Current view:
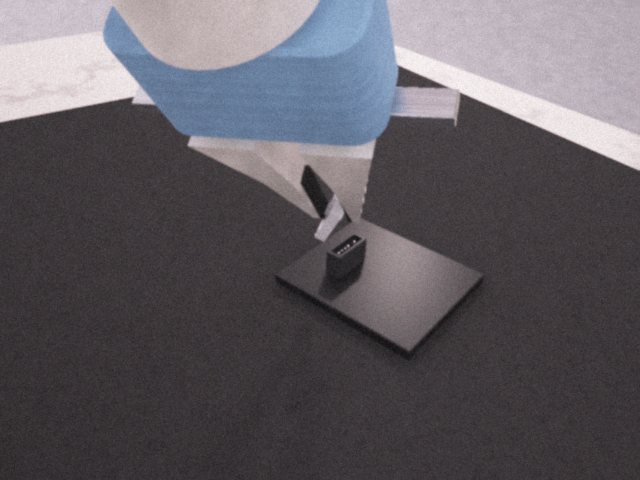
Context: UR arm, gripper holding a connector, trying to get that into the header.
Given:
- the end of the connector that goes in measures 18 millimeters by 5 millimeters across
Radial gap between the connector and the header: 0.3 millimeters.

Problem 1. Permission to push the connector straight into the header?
Not yet. Swing the connector's upper end 20.3° left and 21.5° away from the camera, pivoting on its lower end. Roll it 24.4° clockwise, as seen from its upper end. Shift the connector 10.9 mm right and 1.2 mm away from the camera. Then guide it straight in.
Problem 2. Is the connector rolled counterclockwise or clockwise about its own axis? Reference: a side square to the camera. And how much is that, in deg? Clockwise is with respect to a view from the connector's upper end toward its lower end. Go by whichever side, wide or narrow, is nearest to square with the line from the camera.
8.3° counterclockwise
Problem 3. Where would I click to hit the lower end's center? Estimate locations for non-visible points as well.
(325, 225)
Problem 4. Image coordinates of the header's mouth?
(346, 244)
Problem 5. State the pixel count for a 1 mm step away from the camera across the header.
1.2
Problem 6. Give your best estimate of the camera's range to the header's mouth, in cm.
26.8 cm
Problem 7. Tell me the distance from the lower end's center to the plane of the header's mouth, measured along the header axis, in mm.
11.5
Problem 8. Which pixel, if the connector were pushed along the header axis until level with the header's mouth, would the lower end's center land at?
(324, 245)
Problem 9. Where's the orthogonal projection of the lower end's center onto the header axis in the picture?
(348, 225)
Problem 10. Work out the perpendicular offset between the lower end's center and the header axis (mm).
10.9
